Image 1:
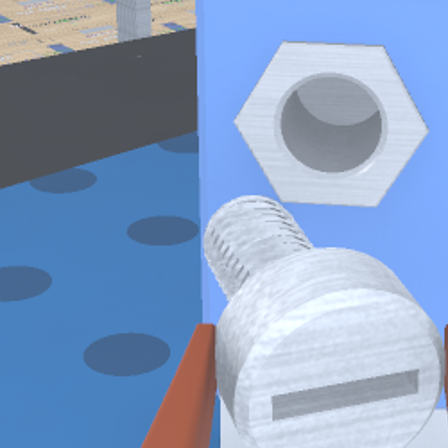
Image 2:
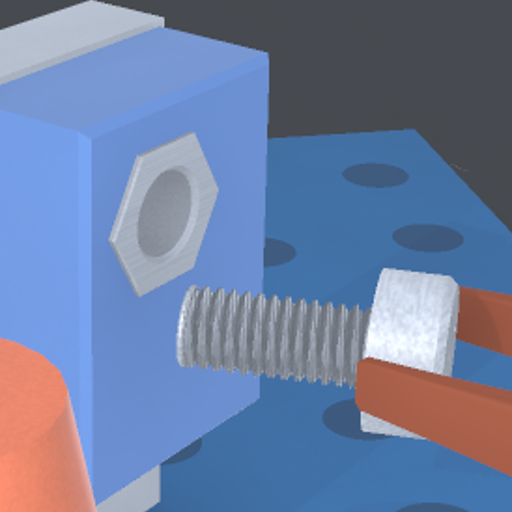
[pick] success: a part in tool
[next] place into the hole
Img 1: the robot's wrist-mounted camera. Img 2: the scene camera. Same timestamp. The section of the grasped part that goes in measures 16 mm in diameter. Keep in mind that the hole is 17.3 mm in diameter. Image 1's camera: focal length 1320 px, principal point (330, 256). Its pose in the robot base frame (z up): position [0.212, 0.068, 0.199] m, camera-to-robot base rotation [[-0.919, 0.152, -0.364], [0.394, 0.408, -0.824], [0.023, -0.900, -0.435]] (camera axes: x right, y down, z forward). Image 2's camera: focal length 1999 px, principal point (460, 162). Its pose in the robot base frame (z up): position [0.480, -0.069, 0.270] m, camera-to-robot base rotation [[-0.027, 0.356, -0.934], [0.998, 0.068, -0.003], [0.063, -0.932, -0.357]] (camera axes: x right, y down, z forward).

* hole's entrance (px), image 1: (330, 127)
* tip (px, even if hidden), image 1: (247, 236)
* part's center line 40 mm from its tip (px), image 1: (324, 358)
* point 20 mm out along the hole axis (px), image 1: (319, 172)
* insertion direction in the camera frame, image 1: [0.08, -0.43, 0.90]
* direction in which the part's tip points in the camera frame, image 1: [-0.32, -0.44, 0.84]
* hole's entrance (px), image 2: (169, 214)
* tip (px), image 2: (185, 325)
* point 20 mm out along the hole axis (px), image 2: (255, 240)
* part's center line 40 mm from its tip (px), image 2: (398, 352)
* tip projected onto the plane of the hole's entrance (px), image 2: (128, 306)
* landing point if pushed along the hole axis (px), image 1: (258, 204)

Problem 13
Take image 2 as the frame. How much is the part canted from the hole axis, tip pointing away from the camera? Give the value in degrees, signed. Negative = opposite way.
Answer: -21

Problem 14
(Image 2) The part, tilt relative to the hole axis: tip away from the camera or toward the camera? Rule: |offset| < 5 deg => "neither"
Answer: toward

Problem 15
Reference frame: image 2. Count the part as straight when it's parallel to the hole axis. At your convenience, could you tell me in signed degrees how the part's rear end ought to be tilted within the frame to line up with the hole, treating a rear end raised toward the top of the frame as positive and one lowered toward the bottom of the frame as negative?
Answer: -10°

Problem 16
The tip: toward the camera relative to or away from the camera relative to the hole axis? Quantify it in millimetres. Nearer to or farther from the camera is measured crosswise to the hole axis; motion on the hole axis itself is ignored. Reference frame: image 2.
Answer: toward, 3 mm

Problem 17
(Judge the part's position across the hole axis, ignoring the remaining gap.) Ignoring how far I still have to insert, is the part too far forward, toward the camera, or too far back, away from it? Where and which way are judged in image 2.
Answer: It's too far forward.

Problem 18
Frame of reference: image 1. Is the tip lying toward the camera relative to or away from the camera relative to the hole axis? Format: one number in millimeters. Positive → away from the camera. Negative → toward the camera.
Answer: 17
